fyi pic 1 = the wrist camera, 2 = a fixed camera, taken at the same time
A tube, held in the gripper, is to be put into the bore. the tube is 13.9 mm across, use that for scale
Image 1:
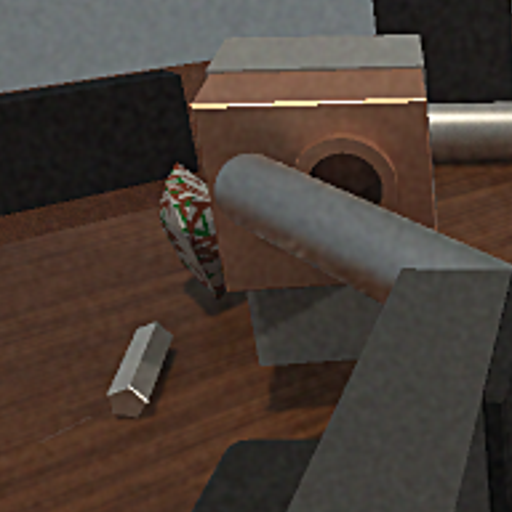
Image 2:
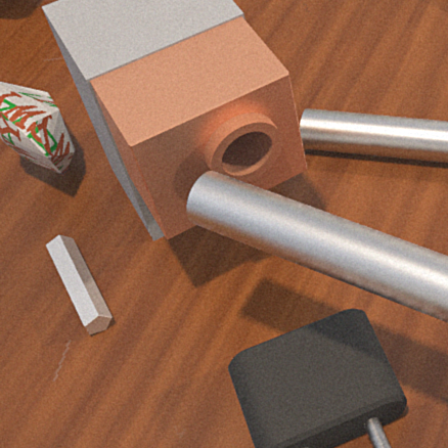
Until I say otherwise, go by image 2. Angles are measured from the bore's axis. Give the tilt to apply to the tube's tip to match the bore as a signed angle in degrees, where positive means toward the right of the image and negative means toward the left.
+30.0°

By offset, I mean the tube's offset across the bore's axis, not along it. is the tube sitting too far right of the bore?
no

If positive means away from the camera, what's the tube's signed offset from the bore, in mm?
-7.2 mm

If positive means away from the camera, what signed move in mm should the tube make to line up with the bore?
+7.2 mm
